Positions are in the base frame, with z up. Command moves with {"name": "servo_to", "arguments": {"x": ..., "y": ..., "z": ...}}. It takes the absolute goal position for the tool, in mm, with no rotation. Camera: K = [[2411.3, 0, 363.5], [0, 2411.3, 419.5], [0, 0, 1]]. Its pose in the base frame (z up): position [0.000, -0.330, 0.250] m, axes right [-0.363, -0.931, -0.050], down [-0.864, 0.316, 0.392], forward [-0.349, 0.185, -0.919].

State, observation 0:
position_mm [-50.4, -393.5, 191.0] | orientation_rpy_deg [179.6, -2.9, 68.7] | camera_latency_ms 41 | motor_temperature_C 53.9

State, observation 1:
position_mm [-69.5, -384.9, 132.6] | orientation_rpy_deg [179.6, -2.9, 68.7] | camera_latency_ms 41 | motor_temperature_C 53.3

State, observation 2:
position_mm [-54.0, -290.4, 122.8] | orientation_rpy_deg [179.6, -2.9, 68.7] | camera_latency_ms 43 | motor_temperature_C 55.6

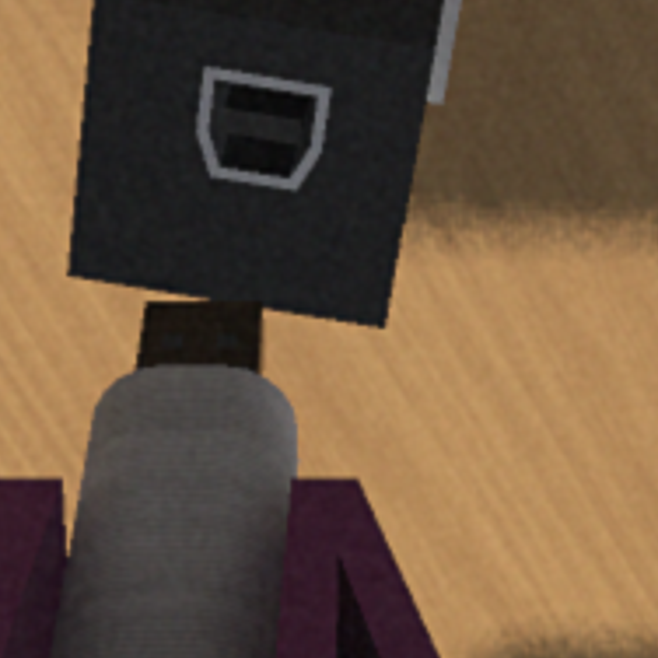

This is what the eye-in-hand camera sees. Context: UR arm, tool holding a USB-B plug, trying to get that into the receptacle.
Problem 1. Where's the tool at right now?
[-54.0, -290.4, 122.8]

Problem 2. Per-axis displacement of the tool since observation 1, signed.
[15.5, 94.5, -9.8]
